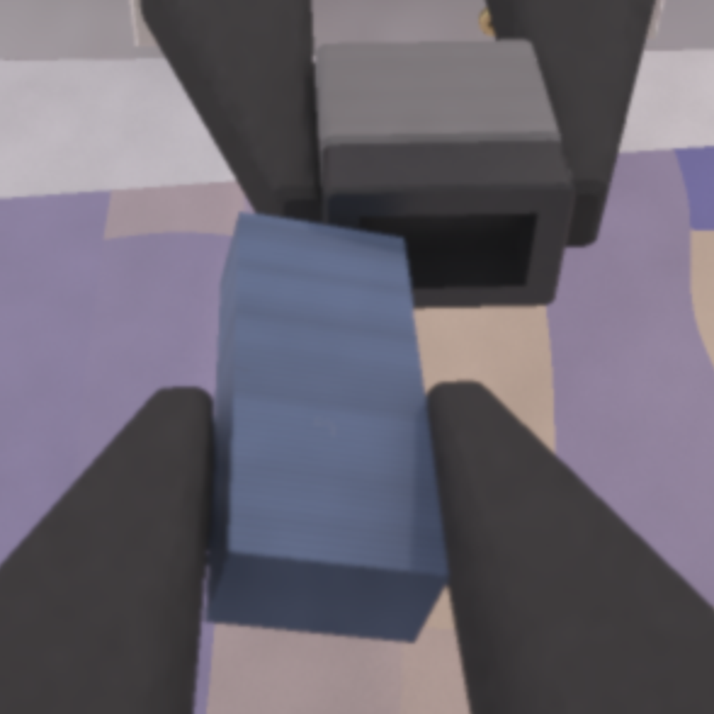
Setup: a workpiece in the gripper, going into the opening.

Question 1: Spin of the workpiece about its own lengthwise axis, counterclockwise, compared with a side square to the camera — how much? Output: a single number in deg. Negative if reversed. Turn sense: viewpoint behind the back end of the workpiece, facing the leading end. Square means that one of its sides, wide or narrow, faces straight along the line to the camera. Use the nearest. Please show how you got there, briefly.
Across its leading end, its midline runs from (229, 246) to (390, 272)
Square to the camera, that would run from (228, 263) to (393, 255)
So it's rolled about 16° clockwise
So: -16
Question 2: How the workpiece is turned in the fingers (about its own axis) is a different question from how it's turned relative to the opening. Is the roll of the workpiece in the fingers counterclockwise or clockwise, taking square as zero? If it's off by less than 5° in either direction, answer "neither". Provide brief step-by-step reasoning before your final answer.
Across its leading end, its midline runs from (229, 246) to (390, 272)
Square in the fingers, that would run from (227, 261) to (393, 257)
So it's rolled about 14° clockwise
So: Clockwise
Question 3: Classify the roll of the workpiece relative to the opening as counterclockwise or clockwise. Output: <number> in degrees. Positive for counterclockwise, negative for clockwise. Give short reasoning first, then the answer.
Across its leading end, its midline runs from (229, 246) to (390, 272)
Matched to the opening, that would run from (227, 261) to (393, 257)
So it's rolled about 14° clockwise
So: -14
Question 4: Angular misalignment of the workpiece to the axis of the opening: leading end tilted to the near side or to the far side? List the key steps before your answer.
Leading end at (310, 259)
30 mm back along its center line: (324, 548)
If it were straight, that would be at (321, 558)
The difference has a component of 9.6 px to the near side
At about 7.9 px/mm, that's 9.6 / 7.9 = 1.2 mm
Its back end leans asin(1.2 / 30) = 2° that way, so its leading end points to the far side
So: Far side
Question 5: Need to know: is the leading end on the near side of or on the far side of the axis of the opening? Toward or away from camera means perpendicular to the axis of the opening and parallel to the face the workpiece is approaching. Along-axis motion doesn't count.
Near side
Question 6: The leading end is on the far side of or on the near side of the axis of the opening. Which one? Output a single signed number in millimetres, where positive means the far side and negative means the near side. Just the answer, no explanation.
-1.5
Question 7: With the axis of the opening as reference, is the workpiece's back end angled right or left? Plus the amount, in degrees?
Right, 1°
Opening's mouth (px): (445, 252)
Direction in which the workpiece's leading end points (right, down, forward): [-0.04, -0.61, 0.79]
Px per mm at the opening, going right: 11.0
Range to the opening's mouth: 10.6 cm
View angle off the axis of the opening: 45°
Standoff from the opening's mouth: 0.7 mm
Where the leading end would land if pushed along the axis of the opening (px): (310, 253)
